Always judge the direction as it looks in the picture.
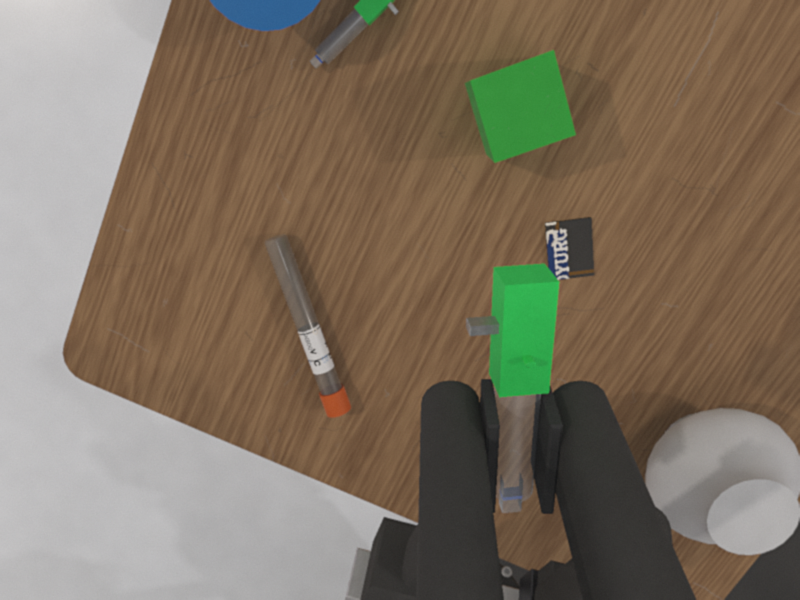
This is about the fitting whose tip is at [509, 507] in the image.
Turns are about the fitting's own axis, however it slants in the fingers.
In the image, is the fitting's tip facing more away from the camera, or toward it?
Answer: away
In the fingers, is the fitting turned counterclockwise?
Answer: yes
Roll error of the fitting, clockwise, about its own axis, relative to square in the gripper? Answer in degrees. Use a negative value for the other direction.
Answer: -9
